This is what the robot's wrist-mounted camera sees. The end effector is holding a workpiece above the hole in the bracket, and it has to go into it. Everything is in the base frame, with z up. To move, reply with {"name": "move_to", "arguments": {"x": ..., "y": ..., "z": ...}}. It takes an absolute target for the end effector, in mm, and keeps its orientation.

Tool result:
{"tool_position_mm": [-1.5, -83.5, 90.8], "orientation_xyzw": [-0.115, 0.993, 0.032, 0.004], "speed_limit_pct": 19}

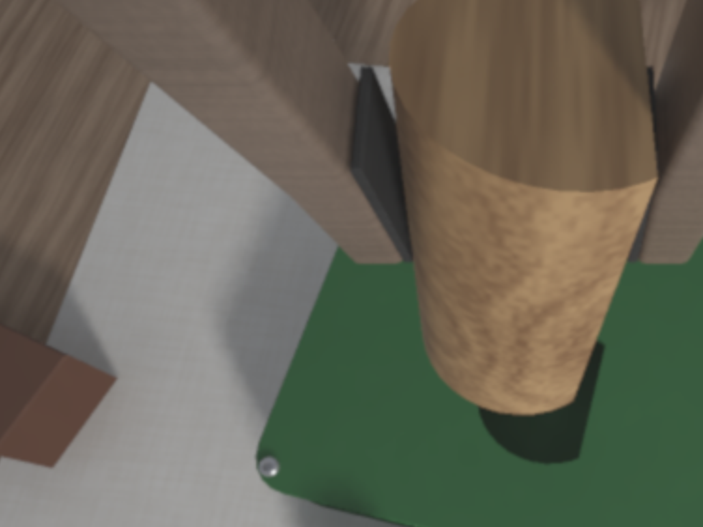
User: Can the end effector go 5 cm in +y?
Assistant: {"name": "move_to", "arguments": {"x": -1.5, "y": -33.5, "z": 90.8}}
